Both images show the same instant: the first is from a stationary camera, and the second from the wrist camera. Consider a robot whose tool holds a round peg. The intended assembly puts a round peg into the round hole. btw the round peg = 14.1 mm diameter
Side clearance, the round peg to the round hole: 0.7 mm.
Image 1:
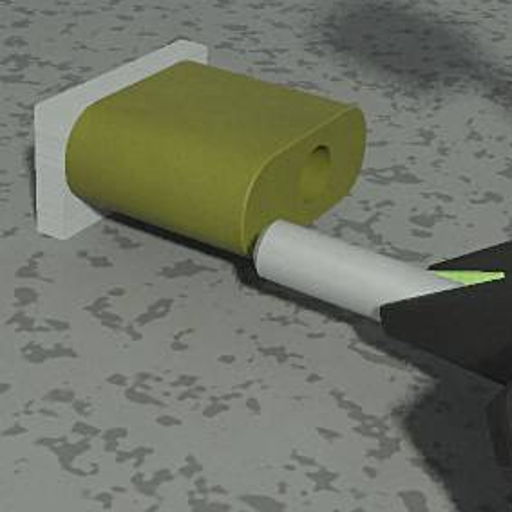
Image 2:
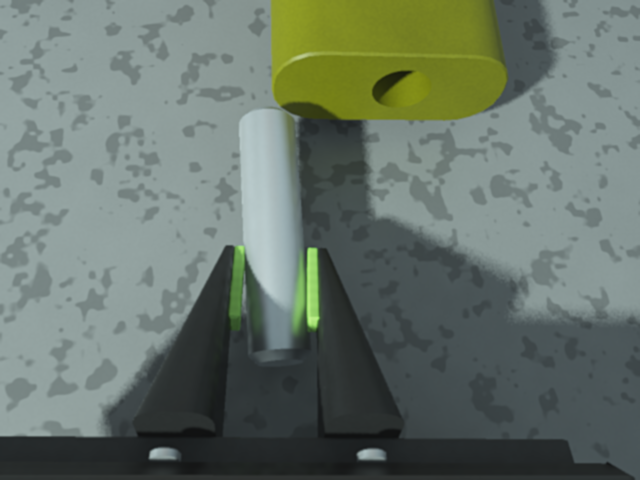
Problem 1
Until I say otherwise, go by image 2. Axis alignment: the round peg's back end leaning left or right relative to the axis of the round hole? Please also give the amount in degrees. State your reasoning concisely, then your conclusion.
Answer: Tip at (267, 117)
50 mm back along its center line: (277, 310)
If it were straight, that would be at (268, 307)
The difference has a component of 7.3 px right
At about 4.44 px/mm, that's 7.3 / 4.44 = 1.6 mm
Its back end leans asin(1.6 / 50) = 2° that way, so its tip points left
Answer: 2° right
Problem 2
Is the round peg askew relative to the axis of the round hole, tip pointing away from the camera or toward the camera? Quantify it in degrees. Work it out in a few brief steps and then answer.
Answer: Tip at (267, 117)
50 mm back along its center line: (277, 310)
If it were straight, that would be at (268, 307)
The difference has a component of 3.4 px away from the camera
At about 1.35 px/mm, that's 3.4 / 1.35 = 2.5 mm
Its back end leans asin(2.5 / 50) = 3° that way, so its tip points toward the camera
Answer: 3° toward
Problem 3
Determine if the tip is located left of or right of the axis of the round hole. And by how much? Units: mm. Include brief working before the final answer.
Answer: Tip at (267, 117), round hole at (401, 89)
Gap along the axis ≈ 6.9 mm
Pushed straight in, it lands at (266, 94)
Its miss has a component of 134.8 px left
Scale that way ≈ 3.88 px/mm
Offset = 134.8 / 3.88 = 34.7 mm
Answer: 34.7 mm left
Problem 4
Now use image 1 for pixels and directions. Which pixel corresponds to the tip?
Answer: (264, 245)
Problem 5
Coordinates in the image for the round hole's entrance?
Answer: (315, 174)
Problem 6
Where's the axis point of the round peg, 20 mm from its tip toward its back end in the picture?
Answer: (341, 273)
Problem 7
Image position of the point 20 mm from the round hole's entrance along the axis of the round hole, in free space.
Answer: (385, 195)
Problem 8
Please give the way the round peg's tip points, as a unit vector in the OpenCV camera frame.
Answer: [-0.88, -0.27, 0.40]
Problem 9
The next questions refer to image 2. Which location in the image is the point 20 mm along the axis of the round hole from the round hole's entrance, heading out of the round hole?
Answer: (409, 157)
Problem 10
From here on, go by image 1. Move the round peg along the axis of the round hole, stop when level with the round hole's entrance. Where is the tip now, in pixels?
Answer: (239, 237)
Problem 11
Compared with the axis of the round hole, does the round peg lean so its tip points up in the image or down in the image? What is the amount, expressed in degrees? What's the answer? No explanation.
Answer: 1° up
